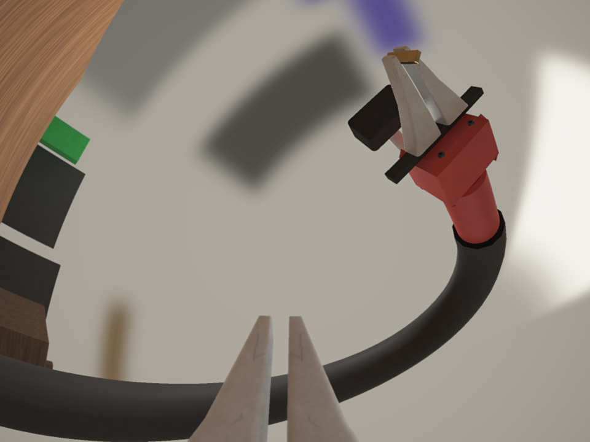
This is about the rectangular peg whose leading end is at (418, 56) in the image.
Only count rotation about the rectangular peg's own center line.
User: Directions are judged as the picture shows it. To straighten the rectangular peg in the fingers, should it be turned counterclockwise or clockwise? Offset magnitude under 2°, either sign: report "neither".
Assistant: Clockwise
